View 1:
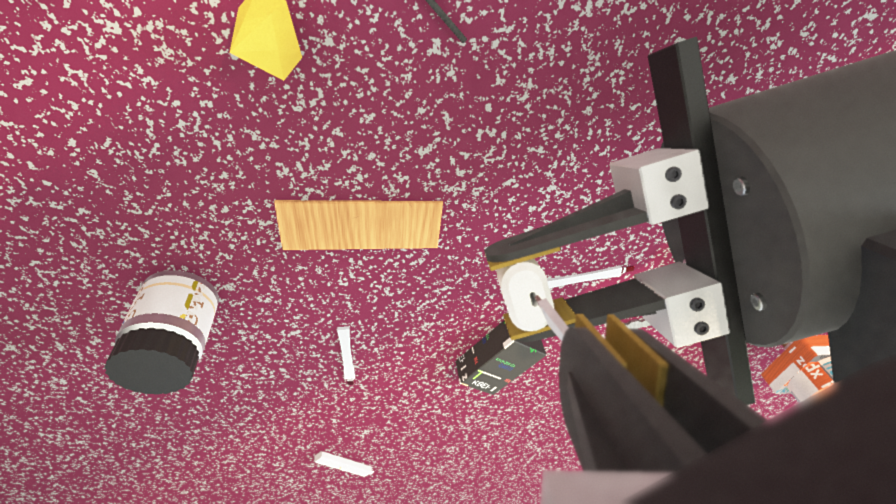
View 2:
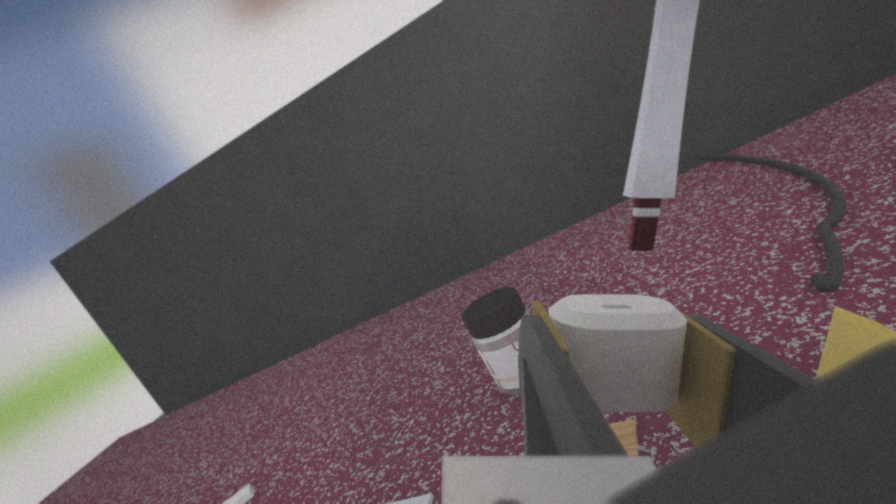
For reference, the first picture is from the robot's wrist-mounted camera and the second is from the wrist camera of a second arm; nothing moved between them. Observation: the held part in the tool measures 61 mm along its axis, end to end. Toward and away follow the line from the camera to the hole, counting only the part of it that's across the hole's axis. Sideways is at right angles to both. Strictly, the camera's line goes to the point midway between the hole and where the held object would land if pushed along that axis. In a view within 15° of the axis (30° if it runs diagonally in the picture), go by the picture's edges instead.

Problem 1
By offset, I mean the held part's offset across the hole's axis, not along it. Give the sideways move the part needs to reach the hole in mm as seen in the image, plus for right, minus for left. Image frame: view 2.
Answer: -3 mm
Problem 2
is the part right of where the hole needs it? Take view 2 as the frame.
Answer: yes
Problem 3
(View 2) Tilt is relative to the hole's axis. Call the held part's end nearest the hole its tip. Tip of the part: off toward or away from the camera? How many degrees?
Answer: Away, 2°
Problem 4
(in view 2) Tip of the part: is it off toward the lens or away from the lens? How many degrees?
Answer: Away from the lens, 2°
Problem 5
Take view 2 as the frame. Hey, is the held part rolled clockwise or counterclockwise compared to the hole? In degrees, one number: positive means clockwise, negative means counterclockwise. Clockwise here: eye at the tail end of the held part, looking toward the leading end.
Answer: -9
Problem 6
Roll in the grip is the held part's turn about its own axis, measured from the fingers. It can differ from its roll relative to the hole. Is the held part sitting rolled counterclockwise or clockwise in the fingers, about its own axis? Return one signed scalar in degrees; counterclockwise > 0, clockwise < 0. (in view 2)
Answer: 27
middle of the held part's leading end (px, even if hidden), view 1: [539, 301]
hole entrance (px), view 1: [533, 299]
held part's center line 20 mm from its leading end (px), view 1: [559, 327]
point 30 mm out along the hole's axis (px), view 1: [557, 343]
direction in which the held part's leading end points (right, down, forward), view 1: [-0.04, -0.20, 0.98]
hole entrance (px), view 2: [616, 306]
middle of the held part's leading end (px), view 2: [640, 249]
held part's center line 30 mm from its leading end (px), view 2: [670, 46]
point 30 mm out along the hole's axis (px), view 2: [631, 117]
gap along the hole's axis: 10 mm
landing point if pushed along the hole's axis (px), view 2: [635, 307]
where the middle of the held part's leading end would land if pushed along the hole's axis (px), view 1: [532, 290]
